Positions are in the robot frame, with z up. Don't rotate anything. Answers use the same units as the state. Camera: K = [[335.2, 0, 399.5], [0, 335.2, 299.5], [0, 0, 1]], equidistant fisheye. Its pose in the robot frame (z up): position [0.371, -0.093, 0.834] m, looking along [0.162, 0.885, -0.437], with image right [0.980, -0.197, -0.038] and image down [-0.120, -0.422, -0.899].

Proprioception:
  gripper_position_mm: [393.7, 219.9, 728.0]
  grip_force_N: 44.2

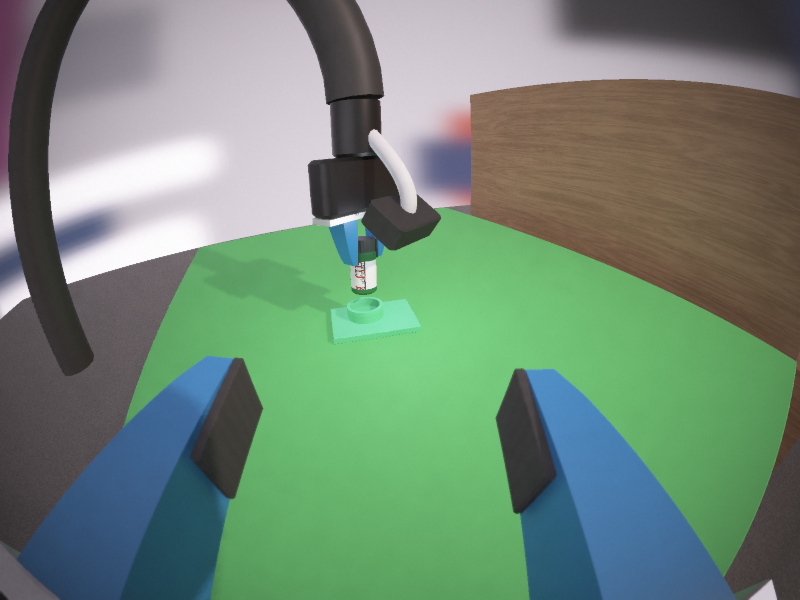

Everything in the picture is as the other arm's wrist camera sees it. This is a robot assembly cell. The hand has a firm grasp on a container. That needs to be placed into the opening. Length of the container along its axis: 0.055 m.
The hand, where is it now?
[393.7, 219.9, 728.0]
